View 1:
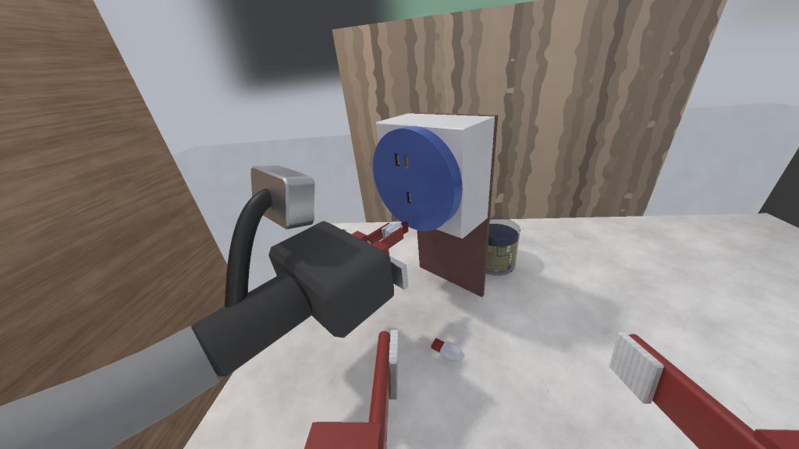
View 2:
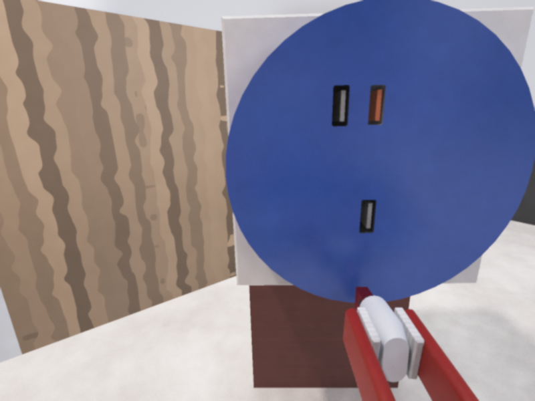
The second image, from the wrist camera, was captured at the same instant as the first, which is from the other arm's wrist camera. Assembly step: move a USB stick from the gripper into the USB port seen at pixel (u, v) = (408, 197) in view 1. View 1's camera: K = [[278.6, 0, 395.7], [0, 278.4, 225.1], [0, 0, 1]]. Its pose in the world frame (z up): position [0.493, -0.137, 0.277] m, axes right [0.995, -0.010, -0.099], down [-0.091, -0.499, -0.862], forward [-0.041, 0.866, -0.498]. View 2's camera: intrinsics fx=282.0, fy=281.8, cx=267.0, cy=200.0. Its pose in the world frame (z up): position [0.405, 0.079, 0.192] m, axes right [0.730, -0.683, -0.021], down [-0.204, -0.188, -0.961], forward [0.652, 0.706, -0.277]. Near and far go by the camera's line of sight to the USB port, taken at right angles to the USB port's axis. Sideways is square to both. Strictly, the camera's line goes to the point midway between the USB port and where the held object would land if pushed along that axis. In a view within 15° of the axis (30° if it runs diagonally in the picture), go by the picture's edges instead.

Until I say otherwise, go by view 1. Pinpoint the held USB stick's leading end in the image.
x=407, y=226
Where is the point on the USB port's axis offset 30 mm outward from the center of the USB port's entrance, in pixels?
x=388, y=209
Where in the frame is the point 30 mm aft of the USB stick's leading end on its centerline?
x=387, y=236
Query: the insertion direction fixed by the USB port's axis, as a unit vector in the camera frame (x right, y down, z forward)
[0.69, -0.42, 0.59]
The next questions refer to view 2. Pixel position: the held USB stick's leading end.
x=360, y=301
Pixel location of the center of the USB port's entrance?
x=367, y=216
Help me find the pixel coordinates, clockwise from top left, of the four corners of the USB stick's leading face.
x=355, y=286, x=367, y=286, x=365, y=315, x=353, y=315
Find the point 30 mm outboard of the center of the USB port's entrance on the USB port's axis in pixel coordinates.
x=404, y=254
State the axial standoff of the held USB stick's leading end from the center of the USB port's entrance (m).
0.0048 m
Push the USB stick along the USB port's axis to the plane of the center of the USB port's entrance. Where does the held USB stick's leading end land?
x=357, y=293
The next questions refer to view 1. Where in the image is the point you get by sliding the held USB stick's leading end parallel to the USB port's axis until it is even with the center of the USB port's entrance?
x=409, y=224
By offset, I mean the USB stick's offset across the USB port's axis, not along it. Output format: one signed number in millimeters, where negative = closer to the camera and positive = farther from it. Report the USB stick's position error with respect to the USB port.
20.7
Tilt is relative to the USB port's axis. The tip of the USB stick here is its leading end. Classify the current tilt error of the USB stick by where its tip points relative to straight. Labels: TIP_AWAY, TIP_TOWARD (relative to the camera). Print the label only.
TIP_AWAY
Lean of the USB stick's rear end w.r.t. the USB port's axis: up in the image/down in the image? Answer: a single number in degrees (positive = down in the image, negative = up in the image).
-5
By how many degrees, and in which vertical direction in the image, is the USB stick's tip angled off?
5° down
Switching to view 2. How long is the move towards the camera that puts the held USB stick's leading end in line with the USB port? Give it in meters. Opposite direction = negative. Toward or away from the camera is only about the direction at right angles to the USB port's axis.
+0.0261
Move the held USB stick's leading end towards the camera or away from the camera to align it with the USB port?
towards
